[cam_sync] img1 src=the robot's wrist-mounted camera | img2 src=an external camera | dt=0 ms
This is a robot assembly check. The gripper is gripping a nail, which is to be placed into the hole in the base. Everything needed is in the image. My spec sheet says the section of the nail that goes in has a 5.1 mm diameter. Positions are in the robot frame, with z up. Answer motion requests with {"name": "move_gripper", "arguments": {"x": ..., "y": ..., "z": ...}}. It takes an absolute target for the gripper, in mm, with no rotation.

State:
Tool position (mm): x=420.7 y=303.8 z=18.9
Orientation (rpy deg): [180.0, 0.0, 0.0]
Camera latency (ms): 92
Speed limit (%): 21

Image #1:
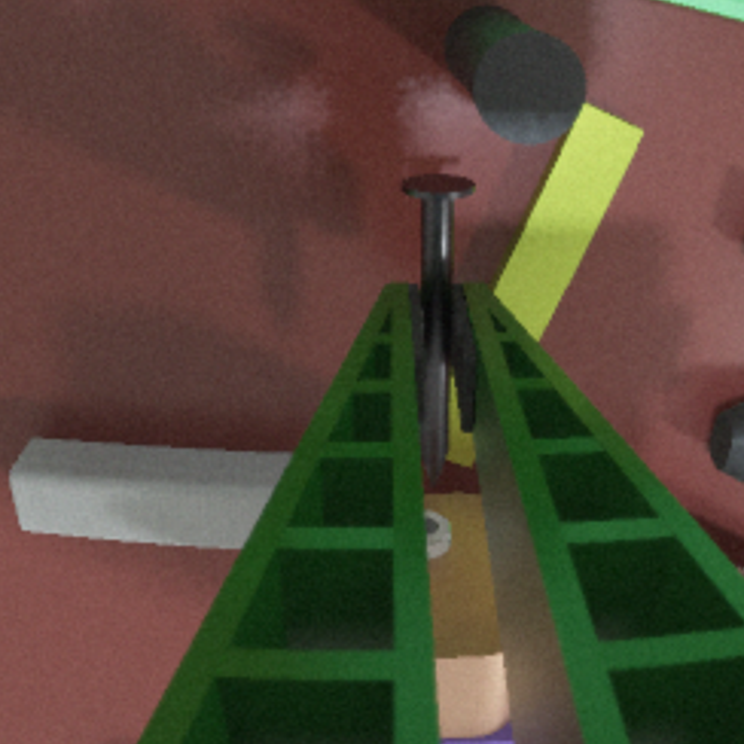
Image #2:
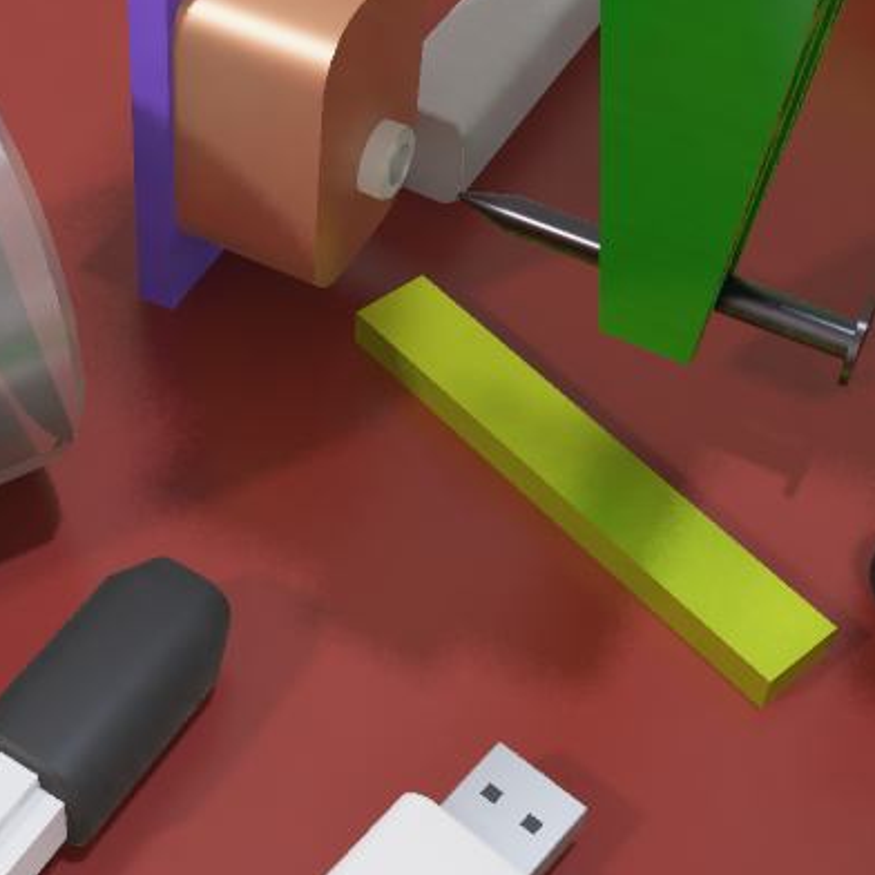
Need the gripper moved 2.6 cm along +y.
{"name": "move_gripper", "arguments": {"x": 420.7, "y": 329.8, "z": 18.9}}
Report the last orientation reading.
[180.0, 0.0, 0.0]
